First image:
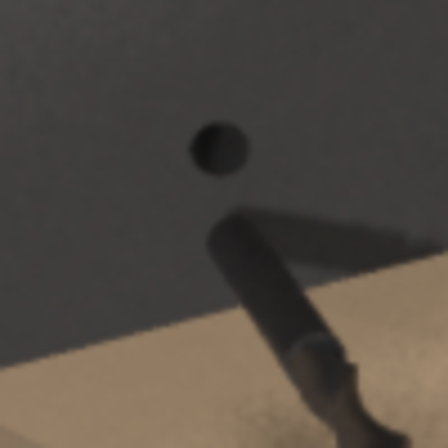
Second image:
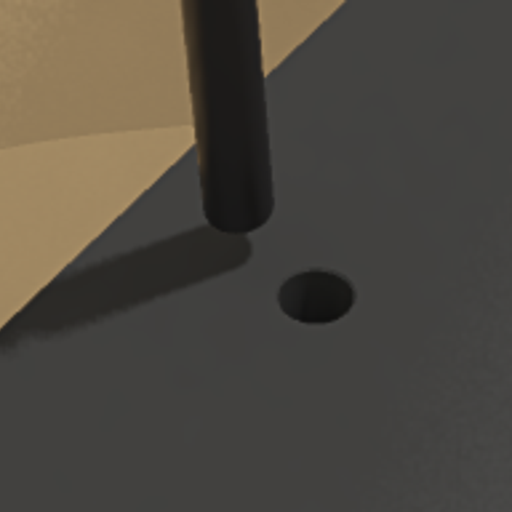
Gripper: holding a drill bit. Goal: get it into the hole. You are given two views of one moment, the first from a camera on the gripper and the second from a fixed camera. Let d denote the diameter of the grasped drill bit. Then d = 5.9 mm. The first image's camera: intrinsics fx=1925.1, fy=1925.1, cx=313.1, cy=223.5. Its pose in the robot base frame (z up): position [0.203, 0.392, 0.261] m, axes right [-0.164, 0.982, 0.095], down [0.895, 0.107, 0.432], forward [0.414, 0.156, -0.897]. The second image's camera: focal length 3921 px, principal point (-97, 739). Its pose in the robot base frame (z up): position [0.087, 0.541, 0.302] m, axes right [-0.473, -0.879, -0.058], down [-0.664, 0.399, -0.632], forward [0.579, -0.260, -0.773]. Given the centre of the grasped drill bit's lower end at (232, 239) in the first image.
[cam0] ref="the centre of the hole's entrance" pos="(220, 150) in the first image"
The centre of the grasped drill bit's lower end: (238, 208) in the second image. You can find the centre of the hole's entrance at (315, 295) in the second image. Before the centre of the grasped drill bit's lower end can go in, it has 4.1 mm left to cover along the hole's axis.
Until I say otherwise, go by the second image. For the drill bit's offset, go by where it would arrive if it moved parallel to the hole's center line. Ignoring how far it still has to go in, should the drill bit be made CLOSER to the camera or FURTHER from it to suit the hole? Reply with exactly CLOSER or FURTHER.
CLOSER

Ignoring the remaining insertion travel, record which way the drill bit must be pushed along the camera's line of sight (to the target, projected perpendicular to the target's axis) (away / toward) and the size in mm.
Toward, 5.8 mm

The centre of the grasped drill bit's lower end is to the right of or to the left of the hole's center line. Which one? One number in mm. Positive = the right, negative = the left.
-6.4

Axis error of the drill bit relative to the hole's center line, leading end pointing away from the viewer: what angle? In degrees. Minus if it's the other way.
11

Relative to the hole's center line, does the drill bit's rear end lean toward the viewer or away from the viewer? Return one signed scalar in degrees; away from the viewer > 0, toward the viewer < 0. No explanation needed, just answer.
-11

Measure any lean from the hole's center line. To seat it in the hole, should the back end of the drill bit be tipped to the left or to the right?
right
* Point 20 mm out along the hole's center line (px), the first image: (231, 232)
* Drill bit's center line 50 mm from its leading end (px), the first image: (370, 441)
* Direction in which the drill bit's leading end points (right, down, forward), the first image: [-0.27, -0.33, 0.91]
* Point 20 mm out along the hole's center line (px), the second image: (321, 111)
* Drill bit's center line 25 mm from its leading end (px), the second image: (220, 16)
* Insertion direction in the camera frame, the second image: [0.06, 0.63, 0.77]
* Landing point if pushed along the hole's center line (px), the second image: (238, 245)
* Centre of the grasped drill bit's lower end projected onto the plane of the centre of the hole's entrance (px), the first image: (230, 223)

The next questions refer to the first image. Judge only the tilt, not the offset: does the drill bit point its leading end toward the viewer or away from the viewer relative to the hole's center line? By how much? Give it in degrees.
Away, 5 degrees

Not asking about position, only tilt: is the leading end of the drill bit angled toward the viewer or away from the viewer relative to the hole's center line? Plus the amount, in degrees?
Away, 5 degrees
